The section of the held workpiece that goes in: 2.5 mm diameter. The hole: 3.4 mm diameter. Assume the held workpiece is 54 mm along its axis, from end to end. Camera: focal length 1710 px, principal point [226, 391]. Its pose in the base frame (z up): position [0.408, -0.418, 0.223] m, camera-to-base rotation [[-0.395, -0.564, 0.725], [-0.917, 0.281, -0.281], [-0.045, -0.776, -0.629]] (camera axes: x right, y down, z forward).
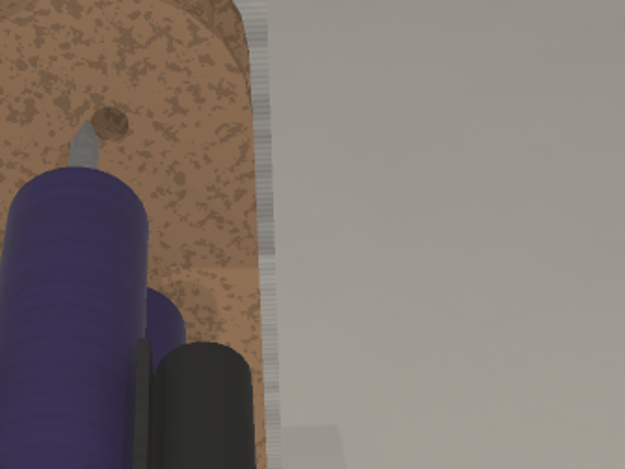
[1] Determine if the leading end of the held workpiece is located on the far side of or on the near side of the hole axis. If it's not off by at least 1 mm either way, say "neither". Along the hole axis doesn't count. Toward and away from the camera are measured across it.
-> neither
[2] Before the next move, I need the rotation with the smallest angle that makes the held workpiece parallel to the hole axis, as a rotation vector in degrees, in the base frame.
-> [0, 0, 0]
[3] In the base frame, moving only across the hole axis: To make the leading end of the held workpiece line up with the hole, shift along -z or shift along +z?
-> -z
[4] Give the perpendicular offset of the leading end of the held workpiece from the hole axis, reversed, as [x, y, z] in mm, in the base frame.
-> [-0.7, -1.7, -0.9]
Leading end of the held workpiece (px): [87, 121]
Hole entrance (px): [109, 123]
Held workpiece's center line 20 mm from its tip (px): [75, 251]
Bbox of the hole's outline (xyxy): [90, 106, 128, 140]
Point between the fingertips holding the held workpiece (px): [61, 391]
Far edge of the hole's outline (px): [108, 140]
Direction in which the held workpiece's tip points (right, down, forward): [-0.02, -0.63, 0.78]
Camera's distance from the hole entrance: 15.2 cm
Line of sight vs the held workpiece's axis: 30 degrees
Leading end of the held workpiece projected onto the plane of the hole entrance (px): [87, 116]
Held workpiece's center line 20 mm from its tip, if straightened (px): [75, 251]
